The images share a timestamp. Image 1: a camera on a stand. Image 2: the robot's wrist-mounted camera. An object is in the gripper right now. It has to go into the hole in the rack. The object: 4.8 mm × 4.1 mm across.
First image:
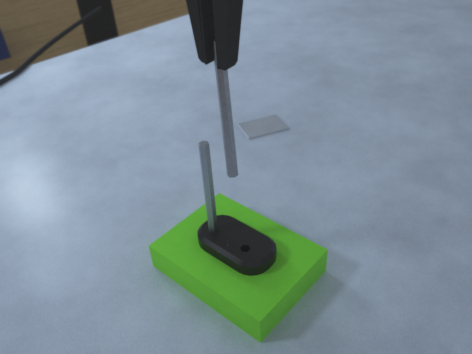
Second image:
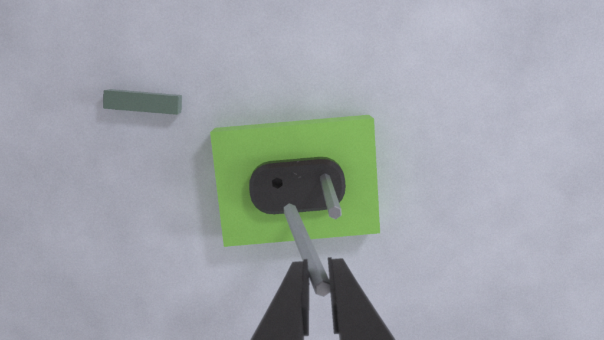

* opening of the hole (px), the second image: (277, 183)
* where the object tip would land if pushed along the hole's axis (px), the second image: (289, 183)
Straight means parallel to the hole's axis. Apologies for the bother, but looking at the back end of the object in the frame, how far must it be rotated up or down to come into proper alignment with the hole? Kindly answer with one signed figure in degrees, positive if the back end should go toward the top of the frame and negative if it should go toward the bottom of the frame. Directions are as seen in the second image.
+5°
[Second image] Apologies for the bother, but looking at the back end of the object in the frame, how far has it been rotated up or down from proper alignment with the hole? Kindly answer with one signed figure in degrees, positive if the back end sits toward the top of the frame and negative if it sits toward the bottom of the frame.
-5°
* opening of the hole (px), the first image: (245, 248)
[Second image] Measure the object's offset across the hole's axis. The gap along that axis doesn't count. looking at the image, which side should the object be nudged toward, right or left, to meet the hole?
left
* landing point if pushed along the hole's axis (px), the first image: (237, 242)
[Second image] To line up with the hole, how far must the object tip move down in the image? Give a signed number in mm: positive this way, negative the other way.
0.0
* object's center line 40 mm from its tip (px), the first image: (222, 82)
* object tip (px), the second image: (289, 209)
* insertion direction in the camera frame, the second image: [-0.02, -0.21, 0.98]
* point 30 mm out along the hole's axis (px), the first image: (242, 198)
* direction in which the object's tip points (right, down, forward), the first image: [0.09, 0.88, 0.46]
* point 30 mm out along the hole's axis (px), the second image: (275, 201)
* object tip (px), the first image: (232, 175)
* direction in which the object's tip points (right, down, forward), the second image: [-0.18, -0.29, 0.94]
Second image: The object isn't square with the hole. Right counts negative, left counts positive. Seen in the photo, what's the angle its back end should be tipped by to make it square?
9°
